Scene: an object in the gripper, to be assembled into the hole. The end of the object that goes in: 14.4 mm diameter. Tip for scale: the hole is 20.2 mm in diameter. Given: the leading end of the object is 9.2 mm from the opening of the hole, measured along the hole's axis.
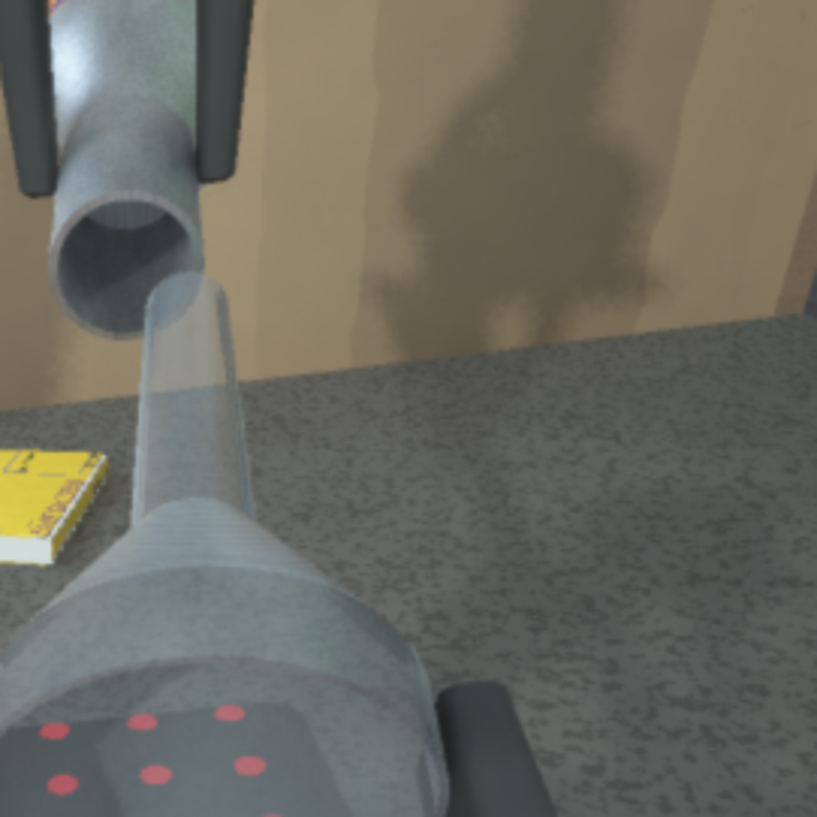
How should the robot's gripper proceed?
Swing the object's back end 2.0 degrees to the near side, pivoting on its leading end. Move the object 8.6 mm left and 2.1 mm to the near side. Then guide it straight in.
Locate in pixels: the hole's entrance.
(125, 269)
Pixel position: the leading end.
(186, 310)
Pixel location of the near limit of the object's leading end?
(187, 272)
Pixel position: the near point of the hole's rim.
(122, 200)
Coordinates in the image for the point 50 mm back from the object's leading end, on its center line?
(193, 551)
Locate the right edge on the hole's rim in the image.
(195, 263)
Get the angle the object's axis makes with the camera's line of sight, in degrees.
30.7 degrees
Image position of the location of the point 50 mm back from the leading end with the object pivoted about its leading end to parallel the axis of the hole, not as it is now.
(200, 539)
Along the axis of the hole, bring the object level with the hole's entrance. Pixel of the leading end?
(185, 278)
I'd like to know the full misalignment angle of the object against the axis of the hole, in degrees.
2.2 degrees
